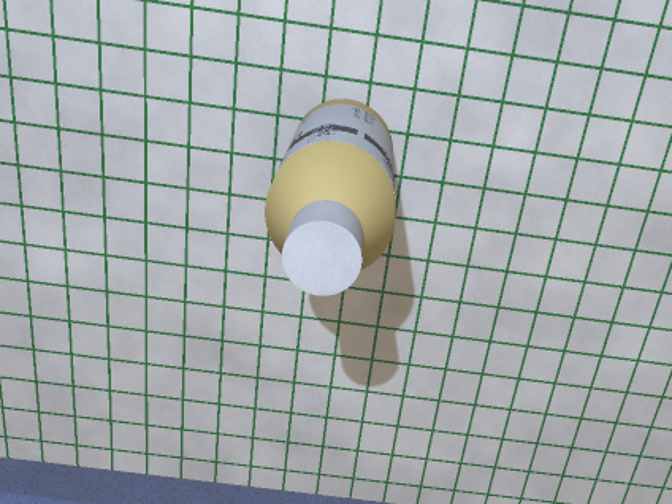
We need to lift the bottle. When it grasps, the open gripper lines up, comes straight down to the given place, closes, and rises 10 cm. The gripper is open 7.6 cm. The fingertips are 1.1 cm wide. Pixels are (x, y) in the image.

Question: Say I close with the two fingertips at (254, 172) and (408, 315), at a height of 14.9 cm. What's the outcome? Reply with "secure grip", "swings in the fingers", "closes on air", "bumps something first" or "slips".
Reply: secure grip
